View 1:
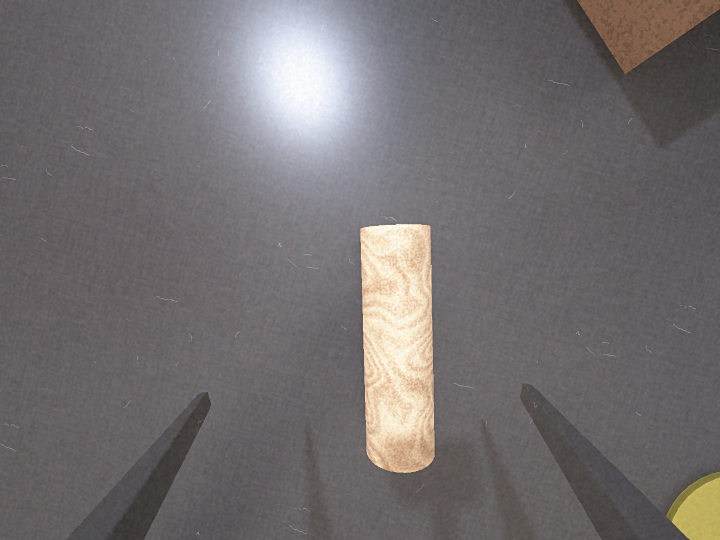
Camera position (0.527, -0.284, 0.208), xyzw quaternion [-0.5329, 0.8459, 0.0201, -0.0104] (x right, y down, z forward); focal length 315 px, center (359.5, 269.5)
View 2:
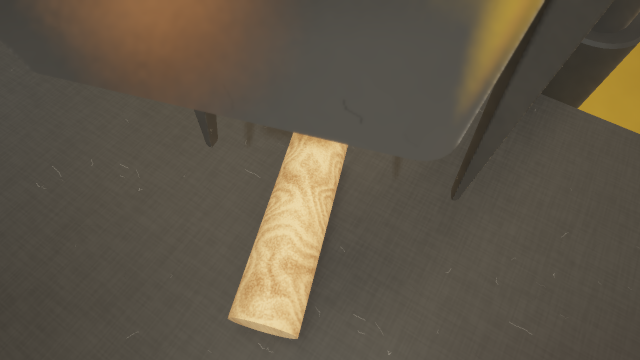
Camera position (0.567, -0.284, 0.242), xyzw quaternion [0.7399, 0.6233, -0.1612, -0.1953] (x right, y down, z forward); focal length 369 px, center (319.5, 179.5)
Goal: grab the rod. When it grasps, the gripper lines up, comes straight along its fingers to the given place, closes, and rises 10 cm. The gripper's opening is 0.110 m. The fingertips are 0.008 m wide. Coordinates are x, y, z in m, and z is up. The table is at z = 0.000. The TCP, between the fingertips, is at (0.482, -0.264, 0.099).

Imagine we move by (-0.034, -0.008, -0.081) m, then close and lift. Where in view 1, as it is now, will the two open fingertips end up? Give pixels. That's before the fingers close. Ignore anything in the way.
(309, 381) and (488, 377)

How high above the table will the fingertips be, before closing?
0.017 m

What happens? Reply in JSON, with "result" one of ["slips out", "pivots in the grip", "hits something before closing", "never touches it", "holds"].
{"result": "holds"}
